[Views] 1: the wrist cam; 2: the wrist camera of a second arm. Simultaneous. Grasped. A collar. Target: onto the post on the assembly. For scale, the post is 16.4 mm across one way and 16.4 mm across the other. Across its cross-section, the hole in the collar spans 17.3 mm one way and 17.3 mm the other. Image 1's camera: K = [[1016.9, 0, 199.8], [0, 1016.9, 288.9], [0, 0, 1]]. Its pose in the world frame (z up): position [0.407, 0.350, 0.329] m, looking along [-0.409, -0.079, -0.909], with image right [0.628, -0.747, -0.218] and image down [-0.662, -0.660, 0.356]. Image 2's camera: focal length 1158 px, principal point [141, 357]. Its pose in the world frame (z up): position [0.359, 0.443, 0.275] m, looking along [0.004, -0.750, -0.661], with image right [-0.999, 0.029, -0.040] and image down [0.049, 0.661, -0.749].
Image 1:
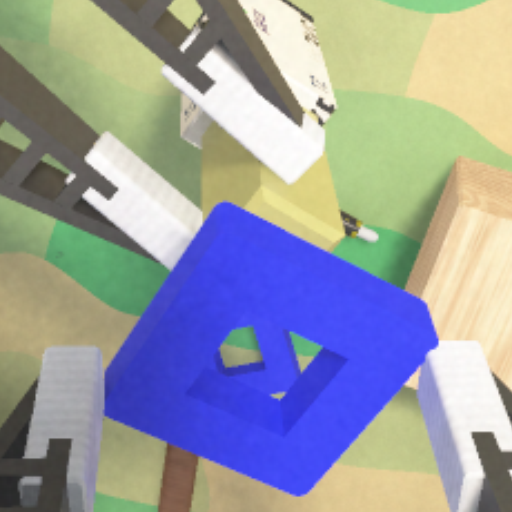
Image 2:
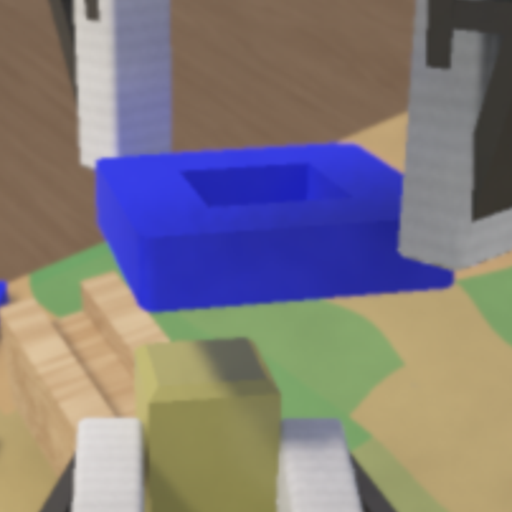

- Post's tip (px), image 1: [274, 252]
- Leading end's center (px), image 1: [262, 340]
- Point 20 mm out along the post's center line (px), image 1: [283, 326]
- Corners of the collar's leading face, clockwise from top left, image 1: [220, 196], [432, 303], [297, 460], [100, 375]
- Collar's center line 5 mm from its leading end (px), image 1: [264, 360]
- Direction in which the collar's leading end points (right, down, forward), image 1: [-0.01, -0.56, 0.83]
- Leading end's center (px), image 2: [260, 251]
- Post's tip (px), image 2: [204, 360]
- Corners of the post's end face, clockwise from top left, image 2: [145, 343], [246, 337], [267, 378], [158, 386]
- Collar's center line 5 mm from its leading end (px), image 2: [261, 213]
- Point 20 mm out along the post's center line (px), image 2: [204, 208]
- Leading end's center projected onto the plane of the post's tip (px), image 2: [258, 350]
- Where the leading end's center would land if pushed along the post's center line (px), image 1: [258, 291]
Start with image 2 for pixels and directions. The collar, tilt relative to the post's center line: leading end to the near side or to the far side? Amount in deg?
0 degrees
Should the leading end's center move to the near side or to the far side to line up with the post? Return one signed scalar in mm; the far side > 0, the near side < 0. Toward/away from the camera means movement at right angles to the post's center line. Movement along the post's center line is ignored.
-3
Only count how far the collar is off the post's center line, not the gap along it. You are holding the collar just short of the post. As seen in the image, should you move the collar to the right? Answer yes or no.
No
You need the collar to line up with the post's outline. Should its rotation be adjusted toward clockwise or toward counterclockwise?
It should be adjusted toward clockwise.
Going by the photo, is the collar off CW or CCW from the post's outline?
It's off 3° CCW.
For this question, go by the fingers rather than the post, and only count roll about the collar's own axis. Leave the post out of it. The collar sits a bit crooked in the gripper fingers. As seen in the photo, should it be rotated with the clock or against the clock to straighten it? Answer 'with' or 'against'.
against
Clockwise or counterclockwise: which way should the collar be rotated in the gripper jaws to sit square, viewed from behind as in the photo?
Counterclockwise
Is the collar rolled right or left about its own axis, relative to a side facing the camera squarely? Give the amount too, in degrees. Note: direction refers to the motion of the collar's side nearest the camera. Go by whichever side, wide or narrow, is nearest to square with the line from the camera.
Right, 16 degrees
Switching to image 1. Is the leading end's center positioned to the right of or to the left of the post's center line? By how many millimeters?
Left, 3 mm
